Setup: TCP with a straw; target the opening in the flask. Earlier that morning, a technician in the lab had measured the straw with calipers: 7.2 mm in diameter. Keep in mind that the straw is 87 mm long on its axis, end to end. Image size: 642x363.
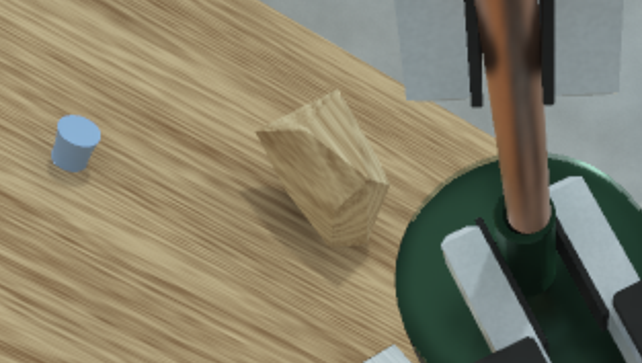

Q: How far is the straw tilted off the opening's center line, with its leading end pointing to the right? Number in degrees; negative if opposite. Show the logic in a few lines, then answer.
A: Leading end at (528, 212)
50 mm back along its center line: (513, 67)
If it were straight, that would be at (521, 66)
The difference has a component of 7.5 px to the left
At about 8.04 px/mm, that's 7.5 / 8.04 = 0.9 mm
Its tail end leans asin(0.9 / 50) = 1° that way, so its leading end points to the right
Final answer: 1

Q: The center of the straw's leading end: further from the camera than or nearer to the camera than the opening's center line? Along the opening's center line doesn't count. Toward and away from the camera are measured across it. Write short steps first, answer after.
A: Leading end at (528, 212), opening at (524, 213)
Gap along the axis ≈ 12.3 mm
Pushed straight in, it lands at (530, 238)
Its miss has a component of 25.0 px nearer to the camera
Scale that way ≈ 5.4 px/mm
Offset = 25.0 / 5.4 = 4.6 mm
Final answer: Nearer
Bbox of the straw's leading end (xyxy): [507, 192, 550, 233]
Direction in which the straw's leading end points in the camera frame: [0.05, 0.25, 0.97]
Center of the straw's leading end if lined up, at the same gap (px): (523, 186)
